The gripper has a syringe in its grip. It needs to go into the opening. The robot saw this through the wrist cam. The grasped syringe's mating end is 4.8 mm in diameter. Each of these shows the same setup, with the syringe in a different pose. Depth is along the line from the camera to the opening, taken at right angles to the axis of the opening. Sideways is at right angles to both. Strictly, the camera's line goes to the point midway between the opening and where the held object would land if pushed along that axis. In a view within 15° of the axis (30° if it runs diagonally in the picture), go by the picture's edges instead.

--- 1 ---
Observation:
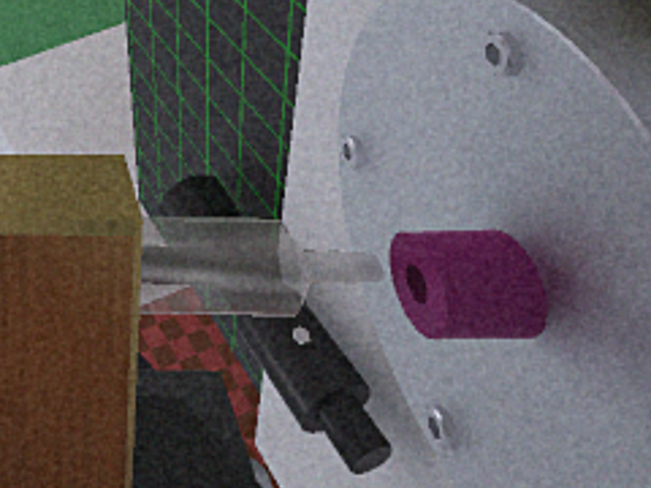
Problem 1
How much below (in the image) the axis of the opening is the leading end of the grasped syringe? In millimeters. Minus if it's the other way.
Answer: -2.3

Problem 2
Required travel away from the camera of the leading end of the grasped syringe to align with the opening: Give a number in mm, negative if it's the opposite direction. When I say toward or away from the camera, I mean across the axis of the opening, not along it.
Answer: -6.7
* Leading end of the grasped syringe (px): (376, 267)
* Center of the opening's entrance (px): (416, 284)
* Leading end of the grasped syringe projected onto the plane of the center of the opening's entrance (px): (388, 267)

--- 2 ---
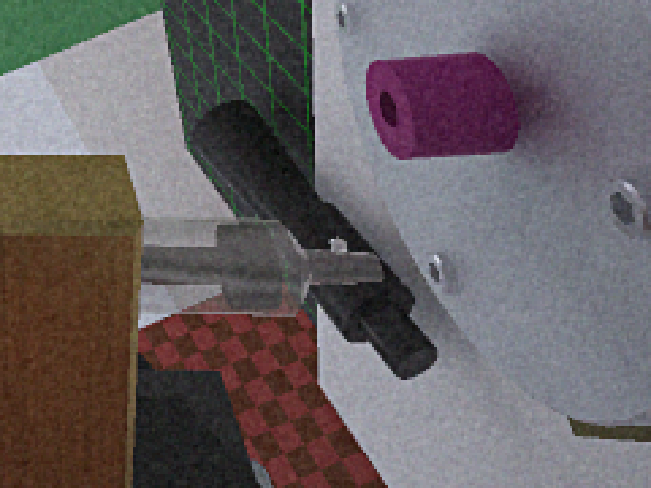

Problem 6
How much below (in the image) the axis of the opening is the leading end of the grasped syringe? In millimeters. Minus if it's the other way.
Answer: 20.9

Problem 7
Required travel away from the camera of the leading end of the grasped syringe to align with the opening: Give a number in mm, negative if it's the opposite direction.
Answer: -17.3
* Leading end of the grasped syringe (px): (376, 267)
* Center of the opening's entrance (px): (388, 109)
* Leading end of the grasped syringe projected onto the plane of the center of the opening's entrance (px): (384, 266)

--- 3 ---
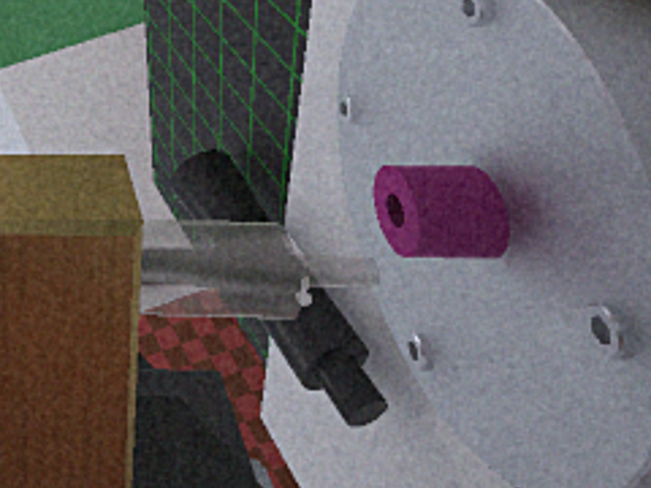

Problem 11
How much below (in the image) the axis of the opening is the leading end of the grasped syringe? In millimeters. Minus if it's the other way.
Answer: 8.7

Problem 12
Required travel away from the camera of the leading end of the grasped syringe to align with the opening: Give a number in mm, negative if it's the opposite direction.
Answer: 2.7
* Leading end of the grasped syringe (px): (373, 271)
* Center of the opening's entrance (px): (395, 210)
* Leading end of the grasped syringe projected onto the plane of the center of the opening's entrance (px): (418, 272)

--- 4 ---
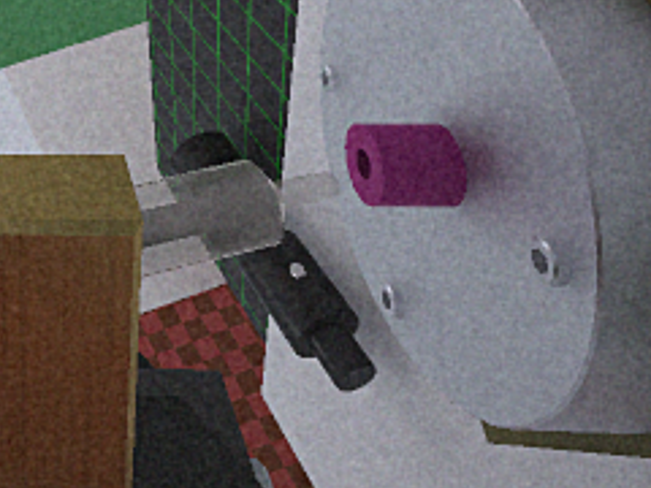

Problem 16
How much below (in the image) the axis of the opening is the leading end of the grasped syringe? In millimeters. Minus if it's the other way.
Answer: 3.1

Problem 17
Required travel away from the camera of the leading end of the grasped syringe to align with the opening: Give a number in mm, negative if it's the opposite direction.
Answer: 4.1
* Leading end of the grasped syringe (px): (332, 183)
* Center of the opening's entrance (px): (363, 164)
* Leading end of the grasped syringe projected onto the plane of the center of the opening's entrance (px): (378, 184)

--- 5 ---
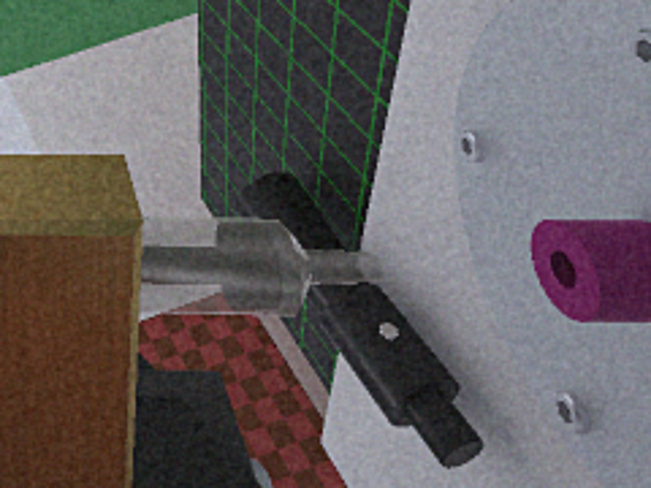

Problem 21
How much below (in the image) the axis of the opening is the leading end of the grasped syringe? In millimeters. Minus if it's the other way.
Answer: 0.0

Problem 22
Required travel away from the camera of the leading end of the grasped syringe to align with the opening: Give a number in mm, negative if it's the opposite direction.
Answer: 0.0
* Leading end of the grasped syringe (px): (376, 267)
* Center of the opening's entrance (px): (563, 269)
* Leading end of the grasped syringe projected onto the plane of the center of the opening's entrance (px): (563, 269)

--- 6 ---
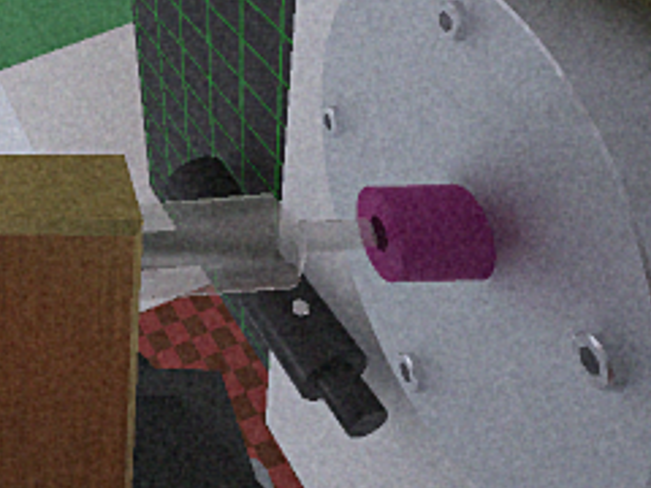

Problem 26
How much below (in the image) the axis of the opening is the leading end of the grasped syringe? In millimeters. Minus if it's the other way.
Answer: -0.2

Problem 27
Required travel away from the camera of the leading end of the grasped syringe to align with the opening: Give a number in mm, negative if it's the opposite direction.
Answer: 1.2
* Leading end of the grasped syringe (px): (369, 232)
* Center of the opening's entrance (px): (378, 233)
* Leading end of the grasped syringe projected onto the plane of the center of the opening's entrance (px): (381, 232)

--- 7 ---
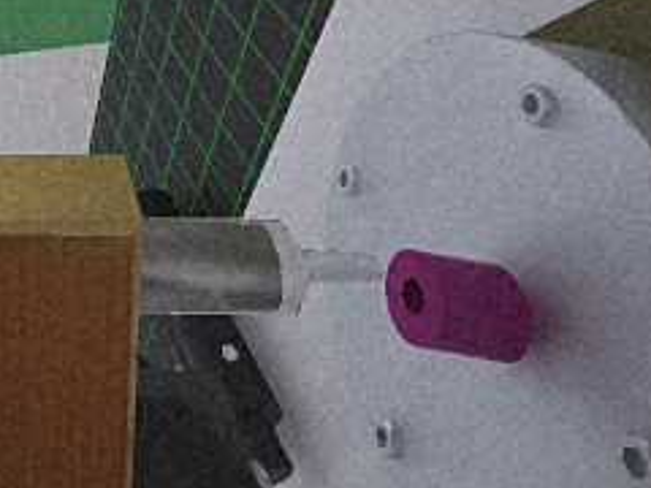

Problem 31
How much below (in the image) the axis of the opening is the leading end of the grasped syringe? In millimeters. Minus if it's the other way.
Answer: -3.2

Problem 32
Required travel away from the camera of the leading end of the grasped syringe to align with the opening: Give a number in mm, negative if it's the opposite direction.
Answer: 3.5
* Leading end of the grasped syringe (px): (376, 267)
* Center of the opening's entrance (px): (412, 296)
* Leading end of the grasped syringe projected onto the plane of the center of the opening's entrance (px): (426, 276)

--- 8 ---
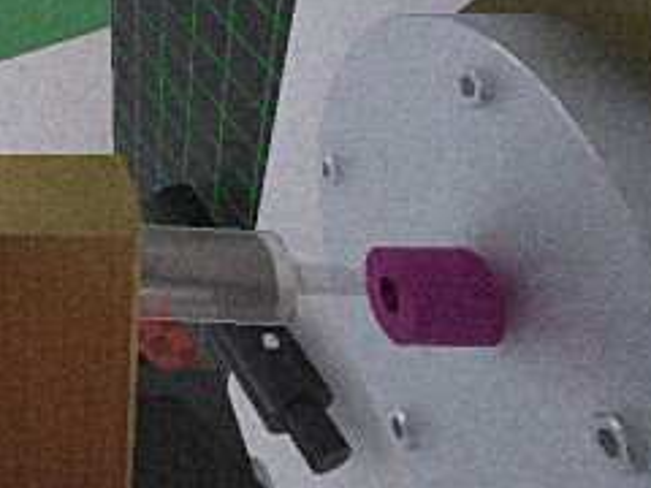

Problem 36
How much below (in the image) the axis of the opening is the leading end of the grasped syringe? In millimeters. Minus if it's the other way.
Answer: -1.7

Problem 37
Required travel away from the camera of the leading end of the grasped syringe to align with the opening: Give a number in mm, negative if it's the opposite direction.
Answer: -1.2
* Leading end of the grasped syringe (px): (362, 281)
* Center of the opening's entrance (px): (388, 294)
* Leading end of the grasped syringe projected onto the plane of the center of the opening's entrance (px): (381, 282)
